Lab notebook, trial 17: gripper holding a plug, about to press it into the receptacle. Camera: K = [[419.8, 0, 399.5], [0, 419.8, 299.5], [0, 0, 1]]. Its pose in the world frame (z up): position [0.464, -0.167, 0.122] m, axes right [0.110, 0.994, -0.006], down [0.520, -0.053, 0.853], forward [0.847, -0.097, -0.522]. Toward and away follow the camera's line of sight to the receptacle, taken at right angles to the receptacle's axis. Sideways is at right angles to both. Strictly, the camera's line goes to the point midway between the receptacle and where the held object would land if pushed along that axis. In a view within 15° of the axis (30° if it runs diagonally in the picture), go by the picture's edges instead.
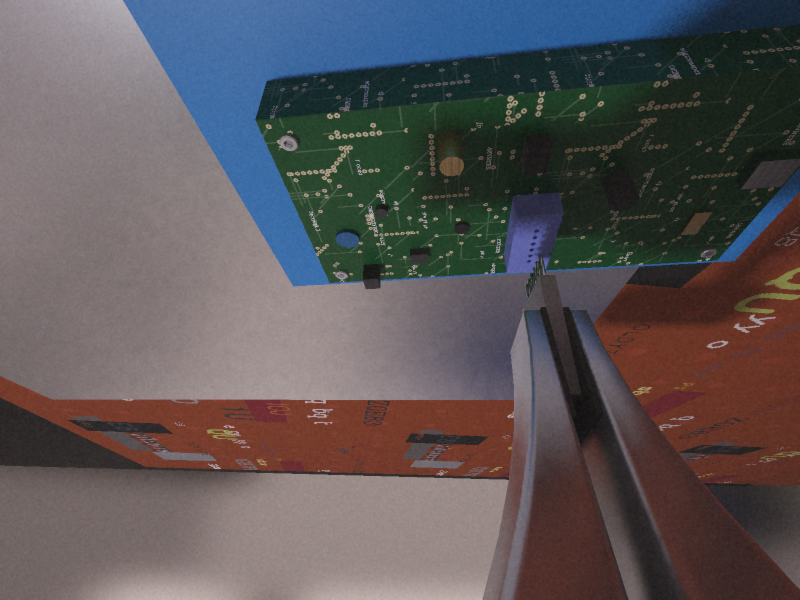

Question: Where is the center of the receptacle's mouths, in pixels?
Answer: (533, 247)
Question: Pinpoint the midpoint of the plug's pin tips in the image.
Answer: (533, 271)
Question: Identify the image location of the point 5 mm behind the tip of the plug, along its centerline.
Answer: (536, 288)
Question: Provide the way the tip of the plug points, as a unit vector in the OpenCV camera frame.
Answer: [0.00, -0.86, 0.50]
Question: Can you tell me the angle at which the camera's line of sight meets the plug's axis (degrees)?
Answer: 58
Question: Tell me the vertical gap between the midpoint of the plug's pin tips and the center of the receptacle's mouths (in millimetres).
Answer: 9.8
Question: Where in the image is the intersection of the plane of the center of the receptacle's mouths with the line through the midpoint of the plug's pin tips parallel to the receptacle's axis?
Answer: (527, 240)
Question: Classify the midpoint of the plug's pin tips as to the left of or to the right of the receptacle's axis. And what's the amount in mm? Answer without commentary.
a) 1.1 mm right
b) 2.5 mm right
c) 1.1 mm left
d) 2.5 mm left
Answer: c
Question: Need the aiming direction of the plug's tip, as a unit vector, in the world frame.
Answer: [-0.02, 0.00, -1.00]
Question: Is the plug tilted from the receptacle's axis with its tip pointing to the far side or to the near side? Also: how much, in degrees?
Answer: 1° to the near side
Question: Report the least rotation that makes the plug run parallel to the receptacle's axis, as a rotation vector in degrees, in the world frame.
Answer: [0, -1, 0]
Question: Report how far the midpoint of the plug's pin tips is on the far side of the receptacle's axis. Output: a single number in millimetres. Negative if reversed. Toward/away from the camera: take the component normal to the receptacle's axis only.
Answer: -3.5
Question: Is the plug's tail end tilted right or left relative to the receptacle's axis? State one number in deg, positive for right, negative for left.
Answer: 0
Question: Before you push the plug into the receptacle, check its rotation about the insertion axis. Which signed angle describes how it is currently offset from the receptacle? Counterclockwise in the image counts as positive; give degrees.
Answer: -5°
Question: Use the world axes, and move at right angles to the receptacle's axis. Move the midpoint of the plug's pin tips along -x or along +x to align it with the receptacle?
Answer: +x
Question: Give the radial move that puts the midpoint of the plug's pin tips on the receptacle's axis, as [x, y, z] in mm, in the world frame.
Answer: [3.1, 1.9, 0.0]
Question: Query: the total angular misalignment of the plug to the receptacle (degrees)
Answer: 1
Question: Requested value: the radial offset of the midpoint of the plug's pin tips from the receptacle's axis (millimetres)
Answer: 3.7
